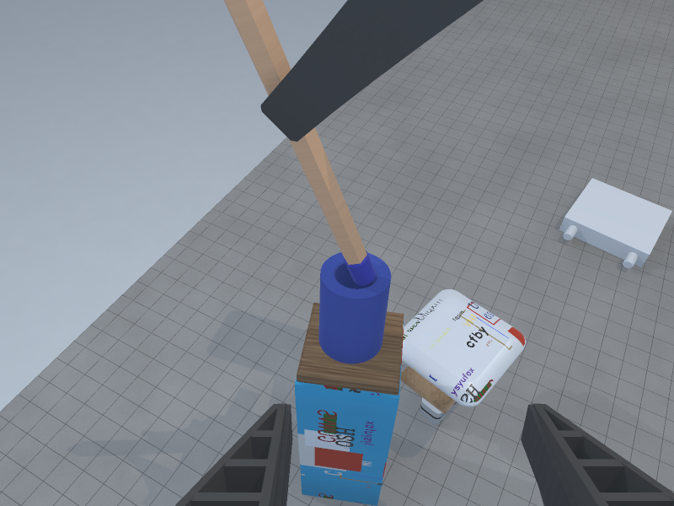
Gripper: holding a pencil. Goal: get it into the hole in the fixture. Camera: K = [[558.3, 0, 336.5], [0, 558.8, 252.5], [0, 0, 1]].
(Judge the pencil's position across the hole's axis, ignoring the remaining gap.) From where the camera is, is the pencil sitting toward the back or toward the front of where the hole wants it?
front

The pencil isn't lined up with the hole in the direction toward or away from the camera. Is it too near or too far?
Too near

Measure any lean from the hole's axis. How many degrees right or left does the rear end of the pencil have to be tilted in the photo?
18° right.

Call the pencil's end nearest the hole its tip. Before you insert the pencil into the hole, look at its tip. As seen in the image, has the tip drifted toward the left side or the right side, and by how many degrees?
The right side, 18 degrees

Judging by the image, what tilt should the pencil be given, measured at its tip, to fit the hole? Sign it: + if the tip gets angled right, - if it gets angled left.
-18°

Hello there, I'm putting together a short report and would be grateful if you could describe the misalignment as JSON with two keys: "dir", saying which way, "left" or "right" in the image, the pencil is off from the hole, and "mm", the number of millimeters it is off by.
{"dir": "right", "mm": 3.5}

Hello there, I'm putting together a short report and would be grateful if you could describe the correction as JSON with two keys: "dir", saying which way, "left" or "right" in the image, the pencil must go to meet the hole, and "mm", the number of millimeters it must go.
{"dir": "left", "mm": 3.5}

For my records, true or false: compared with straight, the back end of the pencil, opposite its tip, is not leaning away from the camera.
True

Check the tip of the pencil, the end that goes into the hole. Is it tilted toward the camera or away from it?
Away from it

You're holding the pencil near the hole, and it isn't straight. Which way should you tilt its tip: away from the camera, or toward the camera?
toward
